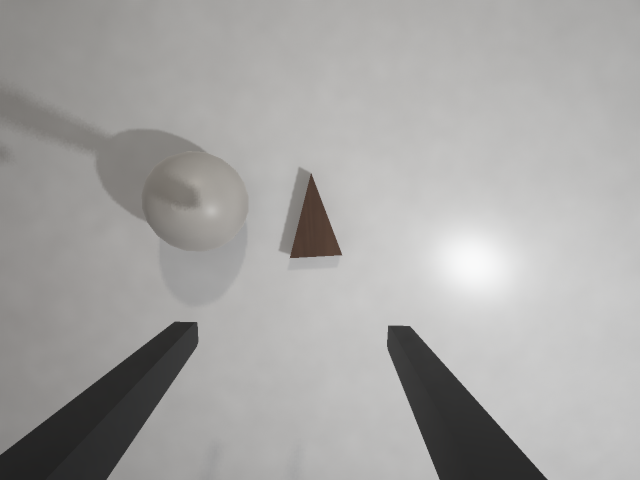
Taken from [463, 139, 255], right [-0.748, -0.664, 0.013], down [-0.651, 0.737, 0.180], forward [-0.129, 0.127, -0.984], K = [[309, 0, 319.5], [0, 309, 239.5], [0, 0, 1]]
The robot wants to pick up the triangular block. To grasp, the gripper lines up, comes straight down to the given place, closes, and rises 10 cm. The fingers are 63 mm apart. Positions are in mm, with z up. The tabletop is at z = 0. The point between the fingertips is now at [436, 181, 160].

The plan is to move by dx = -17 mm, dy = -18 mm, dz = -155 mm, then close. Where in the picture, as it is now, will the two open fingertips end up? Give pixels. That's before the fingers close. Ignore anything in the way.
[297, 240] and [374, 242]

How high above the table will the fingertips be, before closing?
5 mm

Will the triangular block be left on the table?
Yes

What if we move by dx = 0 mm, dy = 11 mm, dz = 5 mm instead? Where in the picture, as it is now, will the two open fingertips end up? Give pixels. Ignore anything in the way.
[171, 362] and [368, 365]

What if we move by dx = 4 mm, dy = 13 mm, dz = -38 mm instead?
[205, 306] and [343, 309]

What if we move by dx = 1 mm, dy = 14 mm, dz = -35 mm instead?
[207, 315] and [348, 317]
